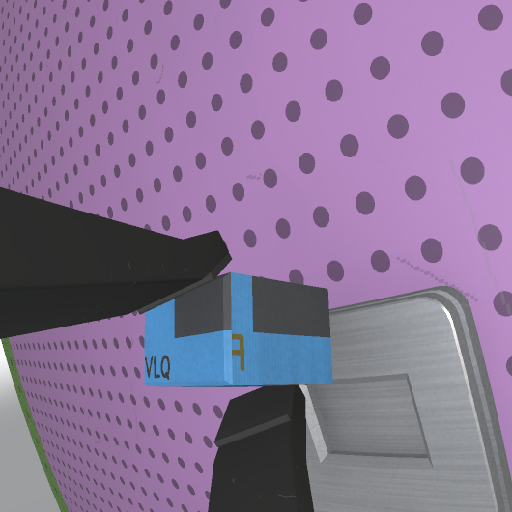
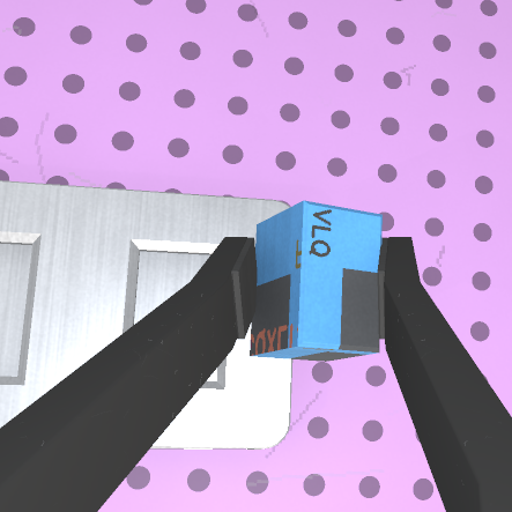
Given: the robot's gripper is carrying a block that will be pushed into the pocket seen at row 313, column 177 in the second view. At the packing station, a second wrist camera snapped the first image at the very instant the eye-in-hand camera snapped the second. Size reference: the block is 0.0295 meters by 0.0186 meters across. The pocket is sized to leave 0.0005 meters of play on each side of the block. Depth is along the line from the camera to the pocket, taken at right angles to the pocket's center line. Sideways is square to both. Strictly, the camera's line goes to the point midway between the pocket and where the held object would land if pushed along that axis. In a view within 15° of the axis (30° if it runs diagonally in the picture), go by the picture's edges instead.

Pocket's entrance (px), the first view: [359, 424]
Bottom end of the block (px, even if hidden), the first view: [282, 342]
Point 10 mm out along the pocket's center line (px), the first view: [332, 443]
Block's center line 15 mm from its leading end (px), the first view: [225, 339]
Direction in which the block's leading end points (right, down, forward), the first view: [0.70, 0.20, 0.69]
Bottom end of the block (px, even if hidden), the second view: [289, 294]
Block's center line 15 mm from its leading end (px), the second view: [320, 284]
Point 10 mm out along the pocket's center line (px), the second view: [175, 306]
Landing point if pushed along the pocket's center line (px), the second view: [285, 303]
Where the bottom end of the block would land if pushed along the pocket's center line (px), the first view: [318, 326]

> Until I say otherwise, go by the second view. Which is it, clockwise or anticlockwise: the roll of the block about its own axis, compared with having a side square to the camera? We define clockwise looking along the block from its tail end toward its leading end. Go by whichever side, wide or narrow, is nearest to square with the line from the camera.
Clockwise

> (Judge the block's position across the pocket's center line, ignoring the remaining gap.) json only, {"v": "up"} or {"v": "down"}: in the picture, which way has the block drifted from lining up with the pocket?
{"v": "up"}

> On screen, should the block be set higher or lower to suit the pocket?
lower

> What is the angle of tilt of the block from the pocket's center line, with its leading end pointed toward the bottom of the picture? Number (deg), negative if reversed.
-1

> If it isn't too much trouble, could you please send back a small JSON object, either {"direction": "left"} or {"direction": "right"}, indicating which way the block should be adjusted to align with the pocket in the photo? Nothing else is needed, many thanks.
{"direction": "left"}

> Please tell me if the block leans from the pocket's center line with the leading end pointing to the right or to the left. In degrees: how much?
Left, 20 deg

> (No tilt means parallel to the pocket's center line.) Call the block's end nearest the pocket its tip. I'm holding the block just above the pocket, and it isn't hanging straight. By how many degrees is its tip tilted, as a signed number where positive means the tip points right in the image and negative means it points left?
-20°

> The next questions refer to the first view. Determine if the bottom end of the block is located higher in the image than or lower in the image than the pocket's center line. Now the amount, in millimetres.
Higher, 25 mm

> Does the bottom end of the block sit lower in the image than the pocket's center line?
No
